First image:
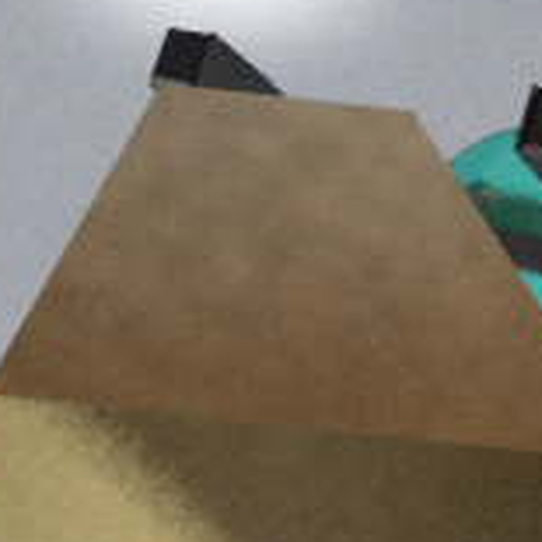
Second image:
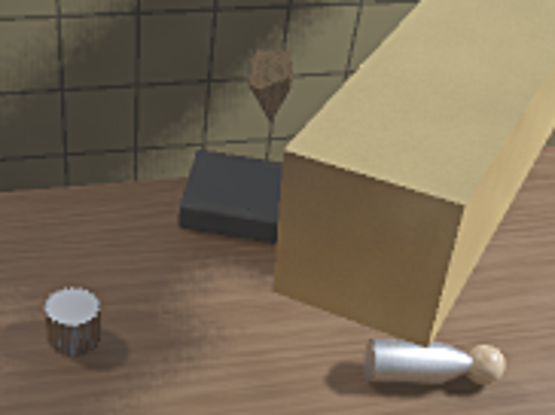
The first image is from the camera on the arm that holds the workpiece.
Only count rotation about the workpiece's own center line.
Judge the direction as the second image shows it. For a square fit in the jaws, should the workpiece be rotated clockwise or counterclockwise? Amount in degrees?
6° clockwise
